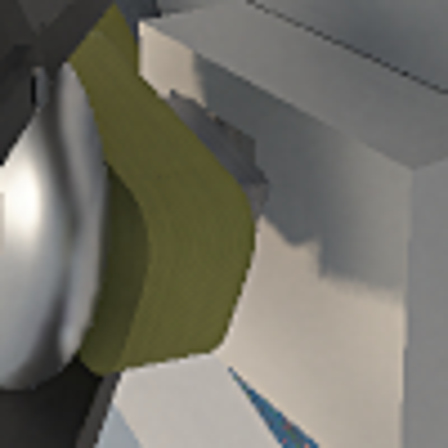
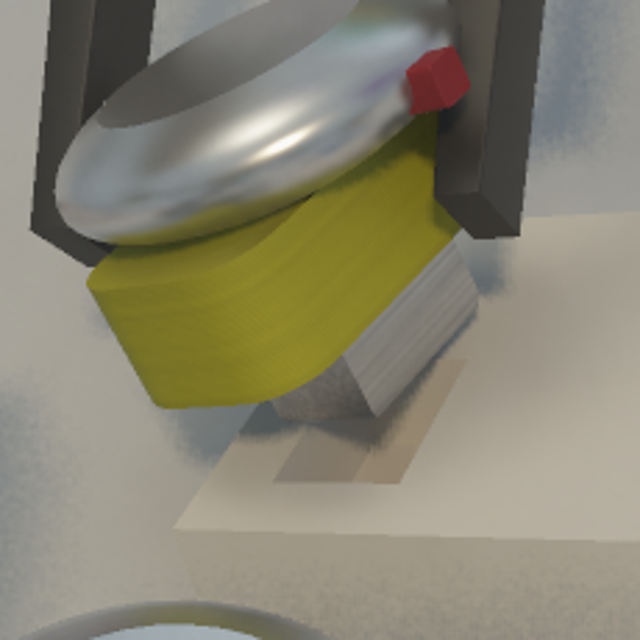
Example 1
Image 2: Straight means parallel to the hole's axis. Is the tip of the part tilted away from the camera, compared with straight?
No

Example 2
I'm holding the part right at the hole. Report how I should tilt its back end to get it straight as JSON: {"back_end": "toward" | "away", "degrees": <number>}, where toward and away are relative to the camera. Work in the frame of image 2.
{"back_end": "toward", "degrees": 6}

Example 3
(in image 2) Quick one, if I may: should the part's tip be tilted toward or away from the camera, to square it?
Away

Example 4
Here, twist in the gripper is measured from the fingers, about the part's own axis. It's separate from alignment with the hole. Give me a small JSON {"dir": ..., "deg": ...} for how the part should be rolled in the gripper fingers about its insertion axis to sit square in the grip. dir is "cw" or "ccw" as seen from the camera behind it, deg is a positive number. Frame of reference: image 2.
{"dir": "ccw", "deg": 16}

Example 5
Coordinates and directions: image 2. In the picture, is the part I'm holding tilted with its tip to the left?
No

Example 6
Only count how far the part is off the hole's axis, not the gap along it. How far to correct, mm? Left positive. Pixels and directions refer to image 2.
3.4 mm

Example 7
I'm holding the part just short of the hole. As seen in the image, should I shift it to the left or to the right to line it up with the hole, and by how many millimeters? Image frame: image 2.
To the left, 3.4 mm

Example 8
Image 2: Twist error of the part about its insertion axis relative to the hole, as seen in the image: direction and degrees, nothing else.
clockwise 13°

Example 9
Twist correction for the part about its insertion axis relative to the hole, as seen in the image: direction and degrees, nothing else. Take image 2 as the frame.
counterclockwise 13°

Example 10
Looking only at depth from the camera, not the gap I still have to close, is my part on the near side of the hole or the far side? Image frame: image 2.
It's on the far side.

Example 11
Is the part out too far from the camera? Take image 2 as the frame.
Yes

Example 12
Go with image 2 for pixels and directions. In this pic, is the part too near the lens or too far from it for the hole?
Too far
